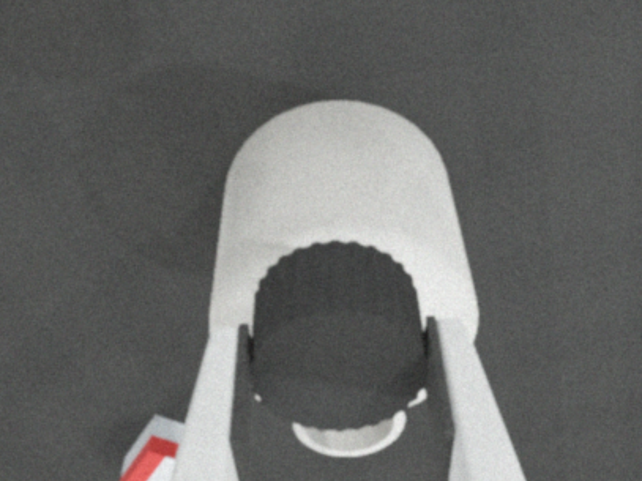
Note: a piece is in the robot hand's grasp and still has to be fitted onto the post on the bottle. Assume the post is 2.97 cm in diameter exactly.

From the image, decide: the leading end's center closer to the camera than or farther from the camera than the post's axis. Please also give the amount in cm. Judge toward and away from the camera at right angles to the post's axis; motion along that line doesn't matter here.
4.42 cm closer
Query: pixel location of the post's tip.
(348, 424)
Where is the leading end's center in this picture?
(336, 305)
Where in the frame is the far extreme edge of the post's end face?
(350, 455)
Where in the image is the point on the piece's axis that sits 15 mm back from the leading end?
(338, 354)
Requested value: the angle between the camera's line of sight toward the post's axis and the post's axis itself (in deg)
52
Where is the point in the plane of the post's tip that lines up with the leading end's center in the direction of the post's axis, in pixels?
(335, 301)
